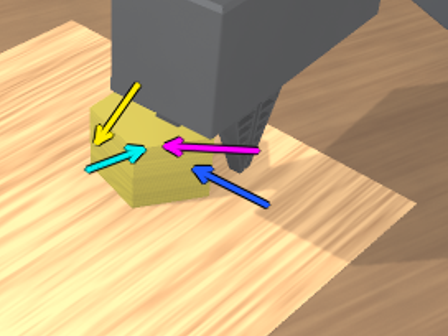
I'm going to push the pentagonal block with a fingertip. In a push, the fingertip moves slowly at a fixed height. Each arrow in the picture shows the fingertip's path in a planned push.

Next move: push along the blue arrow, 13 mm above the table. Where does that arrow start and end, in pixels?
From (266, 204) to (195, 169)

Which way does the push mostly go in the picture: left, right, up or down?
left

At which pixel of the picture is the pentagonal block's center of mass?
(157, 140)

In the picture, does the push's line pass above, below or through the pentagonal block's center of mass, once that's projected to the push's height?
Through it

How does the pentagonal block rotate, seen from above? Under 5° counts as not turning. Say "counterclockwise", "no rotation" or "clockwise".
no rotation
